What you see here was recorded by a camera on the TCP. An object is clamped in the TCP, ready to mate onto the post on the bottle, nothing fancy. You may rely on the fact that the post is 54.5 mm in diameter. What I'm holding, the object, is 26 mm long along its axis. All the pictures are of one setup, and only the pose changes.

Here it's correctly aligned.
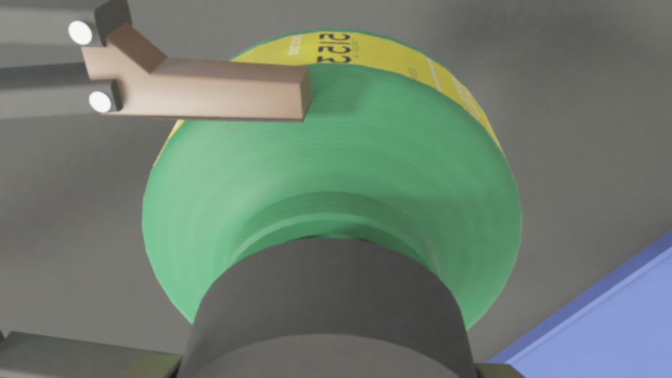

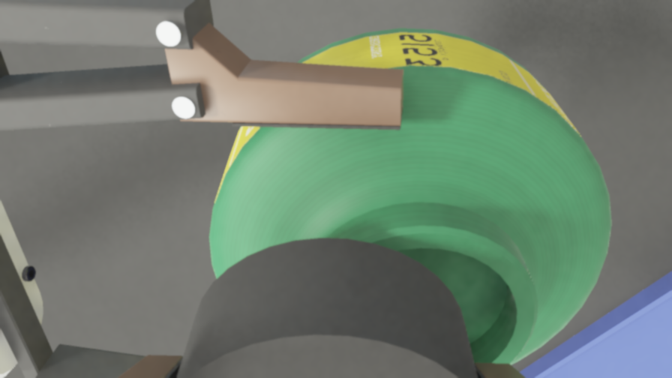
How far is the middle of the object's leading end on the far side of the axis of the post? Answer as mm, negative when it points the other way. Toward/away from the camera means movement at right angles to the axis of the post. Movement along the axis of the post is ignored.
+0.7
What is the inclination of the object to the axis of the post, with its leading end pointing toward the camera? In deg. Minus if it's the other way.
0
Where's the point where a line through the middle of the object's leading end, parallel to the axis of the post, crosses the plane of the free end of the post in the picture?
(329, 331)
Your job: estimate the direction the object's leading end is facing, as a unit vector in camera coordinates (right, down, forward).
[0.01, -0.54, 0.84]

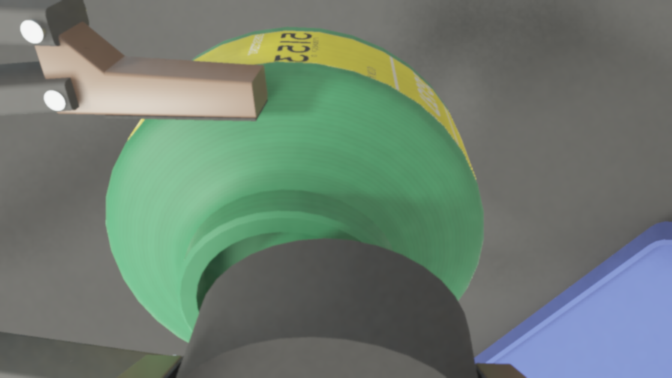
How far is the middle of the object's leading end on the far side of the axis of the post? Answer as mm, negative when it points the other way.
-0.9
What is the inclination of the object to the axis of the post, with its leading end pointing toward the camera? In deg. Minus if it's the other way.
+1
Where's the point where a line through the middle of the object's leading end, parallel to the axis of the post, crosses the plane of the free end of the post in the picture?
(333, 305)
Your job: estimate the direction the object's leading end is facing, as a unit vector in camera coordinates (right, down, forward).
[0.06, -0.55, 0.83]

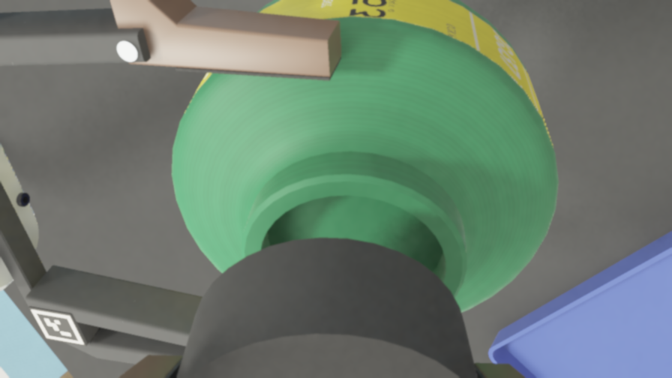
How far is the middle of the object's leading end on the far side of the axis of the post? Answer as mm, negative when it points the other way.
+7.0
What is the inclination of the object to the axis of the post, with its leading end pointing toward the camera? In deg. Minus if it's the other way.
-6
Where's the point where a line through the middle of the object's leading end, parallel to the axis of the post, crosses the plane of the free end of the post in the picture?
(337, 286)
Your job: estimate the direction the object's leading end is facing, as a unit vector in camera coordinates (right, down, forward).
[0.01, -0.54, 0.84]

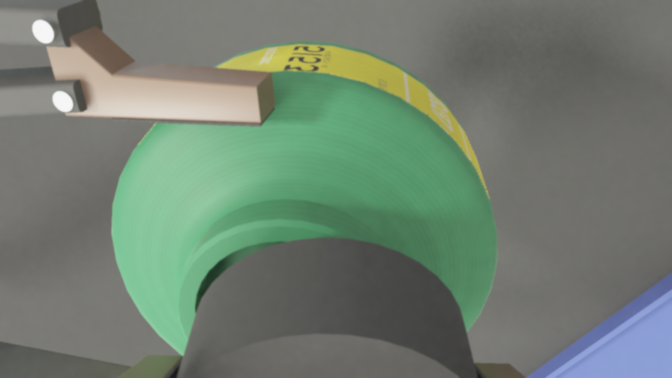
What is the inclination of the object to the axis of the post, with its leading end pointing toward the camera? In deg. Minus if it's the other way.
+3
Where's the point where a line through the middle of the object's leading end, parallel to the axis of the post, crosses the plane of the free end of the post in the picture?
(331, 326)
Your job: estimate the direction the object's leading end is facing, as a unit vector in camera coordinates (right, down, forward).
[0.01, -0.54, 0.84]

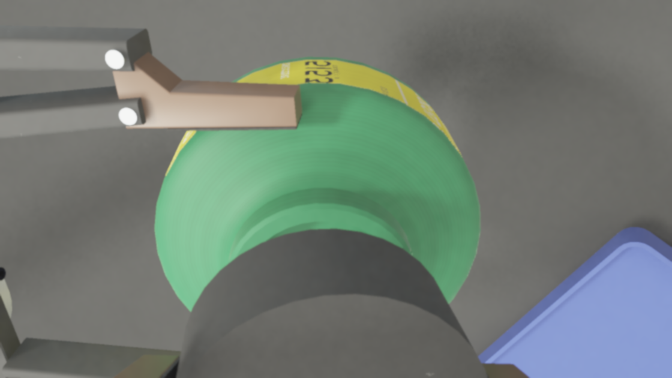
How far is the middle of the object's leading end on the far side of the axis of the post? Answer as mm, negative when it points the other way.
-8.9
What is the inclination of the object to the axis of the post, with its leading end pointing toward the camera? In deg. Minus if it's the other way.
-6
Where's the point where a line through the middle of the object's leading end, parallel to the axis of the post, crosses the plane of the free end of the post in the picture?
(317, 262)
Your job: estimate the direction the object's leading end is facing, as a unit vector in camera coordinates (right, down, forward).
[-0.13, -0.37, 0.92]

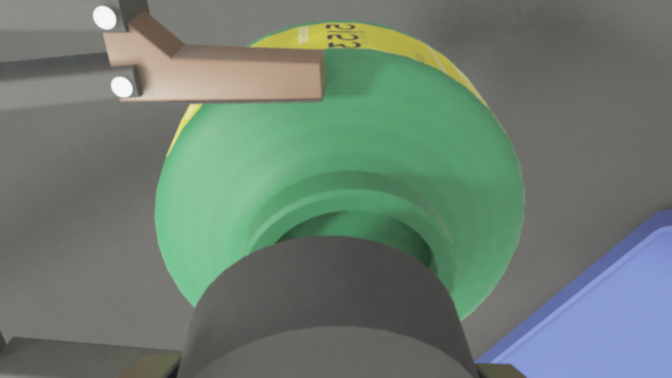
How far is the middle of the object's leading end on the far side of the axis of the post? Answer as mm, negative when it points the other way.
+2.6
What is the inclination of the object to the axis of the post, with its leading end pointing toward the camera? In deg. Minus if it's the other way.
0
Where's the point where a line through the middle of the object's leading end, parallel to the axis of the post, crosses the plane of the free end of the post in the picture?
(322, 296)
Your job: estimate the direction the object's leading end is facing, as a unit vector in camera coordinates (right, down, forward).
[-0.05, -0.51, 0.86]

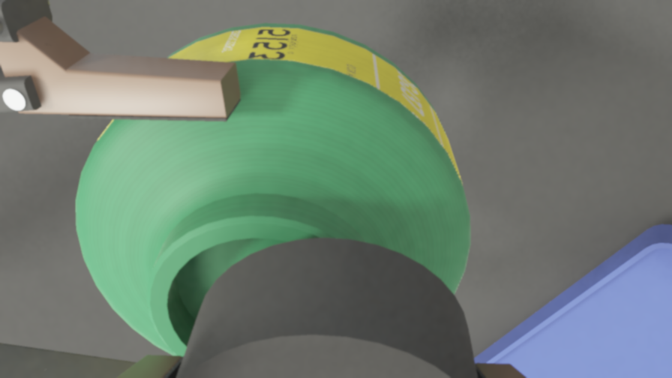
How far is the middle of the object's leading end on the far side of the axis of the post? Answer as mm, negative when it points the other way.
+1.2
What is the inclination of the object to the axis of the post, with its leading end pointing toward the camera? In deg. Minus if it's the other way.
+1
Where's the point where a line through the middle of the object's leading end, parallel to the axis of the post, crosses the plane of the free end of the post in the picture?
(332, 324)
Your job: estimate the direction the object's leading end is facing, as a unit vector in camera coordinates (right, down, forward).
[0.05, -0.54, 0.84]
